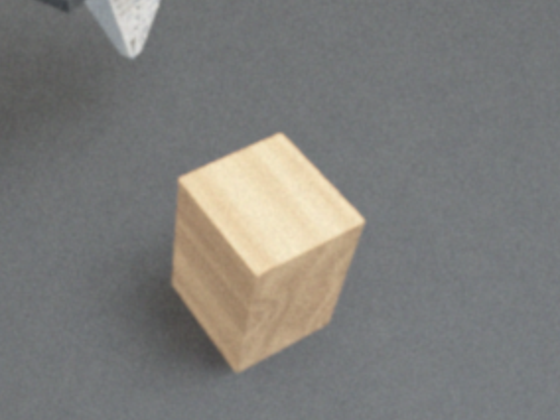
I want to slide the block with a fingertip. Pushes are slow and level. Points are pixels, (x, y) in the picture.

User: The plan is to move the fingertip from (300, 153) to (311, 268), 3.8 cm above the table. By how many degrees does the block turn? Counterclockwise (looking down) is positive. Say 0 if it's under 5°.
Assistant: -32
